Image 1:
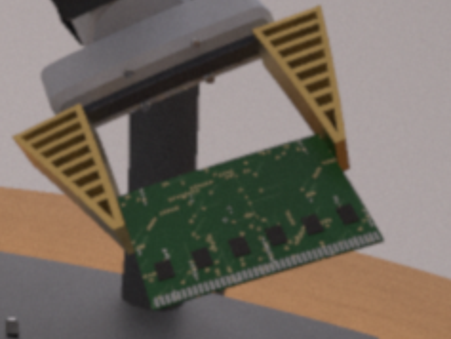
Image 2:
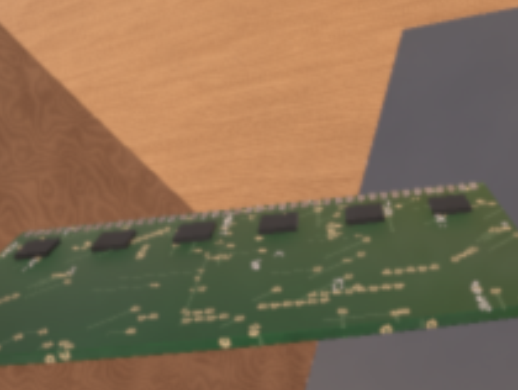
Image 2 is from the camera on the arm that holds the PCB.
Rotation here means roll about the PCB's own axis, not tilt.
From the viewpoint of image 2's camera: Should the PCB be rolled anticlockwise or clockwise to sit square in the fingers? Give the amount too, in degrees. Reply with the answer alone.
Clockwise, 6°
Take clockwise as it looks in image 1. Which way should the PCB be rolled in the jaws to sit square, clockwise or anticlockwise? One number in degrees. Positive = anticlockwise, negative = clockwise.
6
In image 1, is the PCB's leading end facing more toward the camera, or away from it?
Toward
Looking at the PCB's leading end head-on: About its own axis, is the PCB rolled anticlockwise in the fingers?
No
